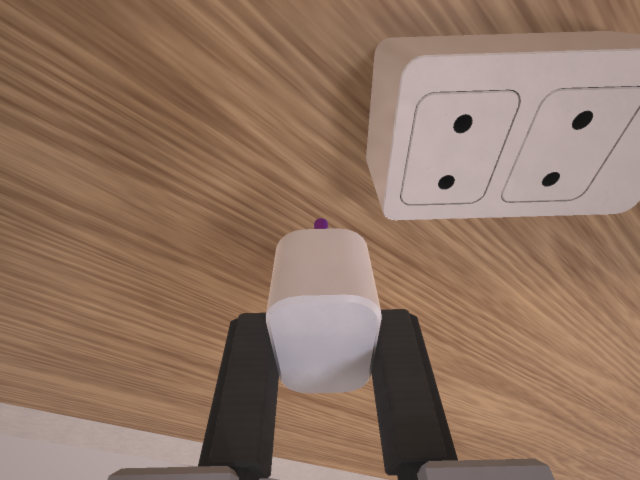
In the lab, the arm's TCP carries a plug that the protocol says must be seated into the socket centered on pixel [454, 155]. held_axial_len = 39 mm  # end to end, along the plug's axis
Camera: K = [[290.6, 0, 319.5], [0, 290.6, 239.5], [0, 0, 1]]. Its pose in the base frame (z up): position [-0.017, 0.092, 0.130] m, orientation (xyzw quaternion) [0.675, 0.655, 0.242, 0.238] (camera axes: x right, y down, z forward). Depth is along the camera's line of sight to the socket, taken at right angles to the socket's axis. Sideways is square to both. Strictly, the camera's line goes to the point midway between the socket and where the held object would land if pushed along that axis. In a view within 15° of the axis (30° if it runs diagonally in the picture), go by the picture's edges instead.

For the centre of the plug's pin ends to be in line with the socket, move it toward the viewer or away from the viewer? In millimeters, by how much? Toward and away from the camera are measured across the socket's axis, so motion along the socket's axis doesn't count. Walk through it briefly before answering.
Leading end at [321, 245], socket at [454, 155]
Gap along the axis ≈ 12.7 mm
Pushed straight in, it lands at [320, 223]
Its miss has a component of 17.3 px away from the viewer
Scale that way ≈ 2.48 px/mm
Offset = 17.3 / 2.48 = 7.0 mm
Final answer: toward, 7.0 mm

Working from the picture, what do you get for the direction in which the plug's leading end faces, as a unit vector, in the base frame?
[0.00, 0.00, -1.00]

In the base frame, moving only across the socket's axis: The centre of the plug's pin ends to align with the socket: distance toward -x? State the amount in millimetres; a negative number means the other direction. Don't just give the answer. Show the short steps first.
Move to the right ≈ 48.4 mm, along [-0.38, 0.92, 0.00]
Move away from the viewer ≈ -7.0 mm, along [0.92, 0.38, 0.00]
x: 48.4 × -0.38 + -7.0 × 0.92 = -24.8 mm
Final answer: 24.8

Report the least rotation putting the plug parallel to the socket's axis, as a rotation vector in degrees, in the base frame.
[0, 0, 0]

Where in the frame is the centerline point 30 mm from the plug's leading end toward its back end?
[323, 322]

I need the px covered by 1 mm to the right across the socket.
3.5

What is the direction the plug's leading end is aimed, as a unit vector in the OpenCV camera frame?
[-0.01, -0.64, 0.77]
